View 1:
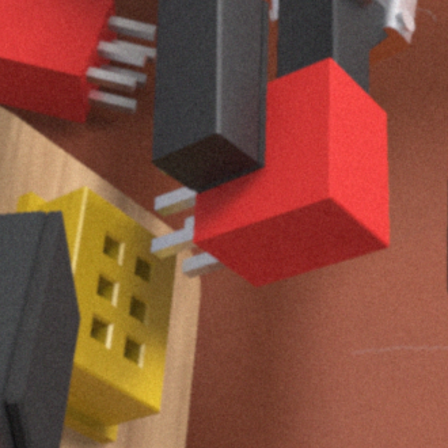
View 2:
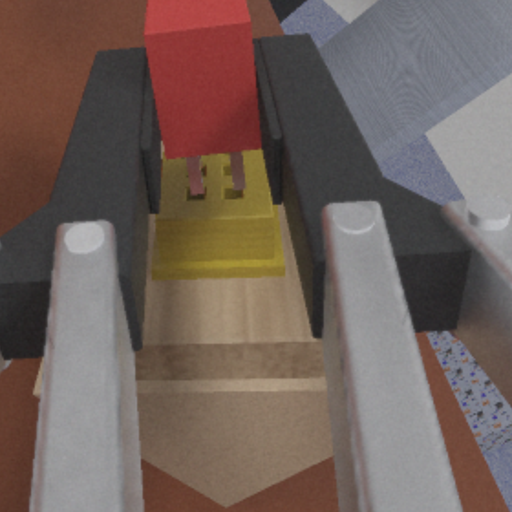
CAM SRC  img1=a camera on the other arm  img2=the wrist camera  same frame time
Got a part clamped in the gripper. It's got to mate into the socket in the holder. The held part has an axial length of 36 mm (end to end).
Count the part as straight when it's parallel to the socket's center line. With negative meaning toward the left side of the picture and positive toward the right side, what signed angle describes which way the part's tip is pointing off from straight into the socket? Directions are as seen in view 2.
+2°

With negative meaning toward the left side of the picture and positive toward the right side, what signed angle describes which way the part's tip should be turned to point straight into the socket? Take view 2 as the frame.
-2°

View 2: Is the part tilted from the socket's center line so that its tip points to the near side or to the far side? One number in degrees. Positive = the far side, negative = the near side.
0

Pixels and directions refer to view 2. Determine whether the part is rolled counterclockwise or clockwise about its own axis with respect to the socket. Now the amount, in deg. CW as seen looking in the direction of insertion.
3 degrees counterclockwise

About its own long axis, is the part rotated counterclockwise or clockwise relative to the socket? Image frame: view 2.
counterclockwise

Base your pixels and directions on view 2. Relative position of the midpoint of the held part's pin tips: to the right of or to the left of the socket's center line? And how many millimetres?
1 mm right

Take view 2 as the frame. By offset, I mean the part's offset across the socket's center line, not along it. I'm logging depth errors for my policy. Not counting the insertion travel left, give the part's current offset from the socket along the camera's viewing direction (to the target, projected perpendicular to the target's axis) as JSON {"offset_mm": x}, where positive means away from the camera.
{"offset_mm": -12}

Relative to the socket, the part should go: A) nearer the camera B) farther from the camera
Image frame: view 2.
B
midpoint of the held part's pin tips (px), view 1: (174, 217)
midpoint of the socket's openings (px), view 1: (124, 298)
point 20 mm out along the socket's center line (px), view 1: (216, 266)
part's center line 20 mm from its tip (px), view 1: (273, 183)
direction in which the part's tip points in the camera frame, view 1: [-0.80, 0.25, 0.54]
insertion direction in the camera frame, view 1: [-0.78, 0.26, 0.57]
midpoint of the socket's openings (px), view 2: (213, 169)
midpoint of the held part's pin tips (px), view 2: (216, 162)
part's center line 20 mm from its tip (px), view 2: (205, 76)
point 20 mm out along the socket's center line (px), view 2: (207, 93)
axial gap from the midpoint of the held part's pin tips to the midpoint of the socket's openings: 11 mm
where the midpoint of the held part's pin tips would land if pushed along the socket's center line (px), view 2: (219, 204)
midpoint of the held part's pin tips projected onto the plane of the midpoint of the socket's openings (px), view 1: (127, 236)

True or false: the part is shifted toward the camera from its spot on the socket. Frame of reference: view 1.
False

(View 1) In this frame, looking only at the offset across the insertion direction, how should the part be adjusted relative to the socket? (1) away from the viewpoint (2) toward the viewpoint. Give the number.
2
